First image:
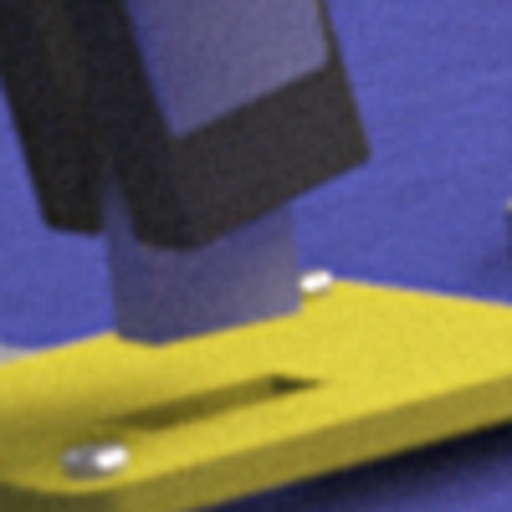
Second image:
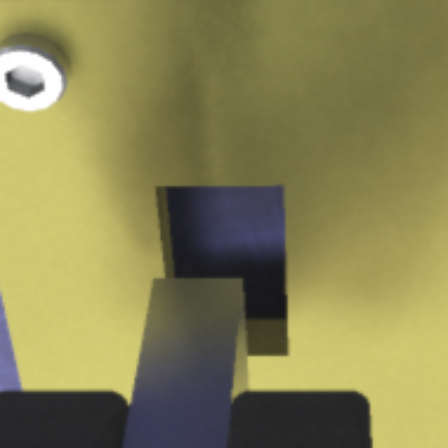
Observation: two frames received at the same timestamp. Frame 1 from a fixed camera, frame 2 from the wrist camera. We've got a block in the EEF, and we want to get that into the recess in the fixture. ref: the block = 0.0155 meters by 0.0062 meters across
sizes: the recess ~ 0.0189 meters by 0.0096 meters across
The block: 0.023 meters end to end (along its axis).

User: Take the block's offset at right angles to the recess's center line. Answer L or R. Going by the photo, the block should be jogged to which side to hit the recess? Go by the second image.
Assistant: R
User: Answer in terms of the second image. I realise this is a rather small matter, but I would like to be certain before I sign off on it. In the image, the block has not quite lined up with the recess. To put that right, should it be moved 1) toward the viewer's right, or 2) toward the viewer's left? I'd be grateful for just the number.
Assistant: 1
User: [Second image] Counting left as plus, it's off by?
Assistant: 1 mm
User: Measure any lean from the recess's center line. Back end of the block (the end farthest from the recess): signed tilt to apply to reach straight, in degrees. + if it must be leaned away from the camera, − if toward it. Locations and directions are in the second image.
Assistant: -2°
